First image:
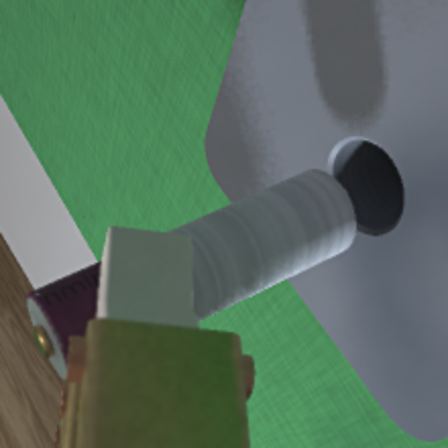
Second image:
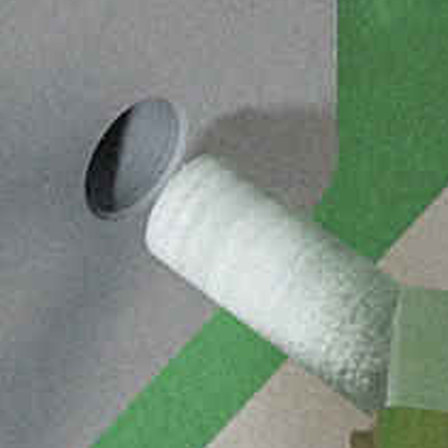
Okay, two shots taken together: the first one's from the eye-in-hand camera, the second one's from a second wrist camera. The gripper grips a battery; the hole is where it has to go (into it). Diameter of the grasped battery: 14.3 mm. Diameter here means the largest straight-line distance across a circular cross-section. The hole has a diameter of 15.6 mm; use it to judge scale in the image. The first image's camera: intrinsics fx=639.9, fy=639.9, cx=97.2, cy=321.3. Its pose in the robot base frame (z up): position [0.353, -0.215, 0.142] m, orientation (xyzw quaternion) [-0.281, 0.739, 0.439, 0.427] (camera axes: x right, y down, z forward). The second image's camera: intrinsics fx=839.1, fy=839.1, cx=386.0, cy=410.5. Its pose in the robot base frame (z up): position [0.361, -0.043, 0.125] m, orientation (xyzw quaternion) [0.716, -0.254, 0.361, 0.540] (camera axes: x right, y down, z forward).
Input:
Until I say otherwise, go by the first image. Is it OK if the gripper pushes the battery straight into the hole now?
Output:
Not yet. Shift the battery 0.9 mm up in the image. Then slide it straight in.
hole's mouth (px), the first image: (362, 187)
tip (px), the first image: (324, 210)
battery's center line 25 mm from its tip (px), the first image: (195, 271)
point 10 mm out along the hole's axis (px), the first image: (315, 209)
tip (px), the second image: (187, 205)
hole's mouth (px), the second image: (138, 160)
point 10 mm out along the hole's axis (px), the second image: (201, 206)
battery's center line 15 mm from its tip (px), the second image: (284, 276)
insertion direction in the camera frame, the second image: [-0.79, -0.59, 0.16]
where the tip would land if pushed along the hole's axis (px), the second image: (133, 165)
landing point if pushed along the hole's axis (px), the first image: (366, 191)
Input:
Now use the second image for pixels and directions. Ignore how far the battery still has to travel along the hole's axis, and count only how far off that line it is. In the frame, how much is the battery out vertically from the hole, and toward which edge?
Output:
0.9 mm, toward the bottom edge
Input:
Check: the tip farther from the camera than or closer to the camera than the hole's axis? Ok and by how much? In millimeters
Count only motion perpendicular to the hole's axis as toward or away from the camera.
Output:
0.3 mm closer
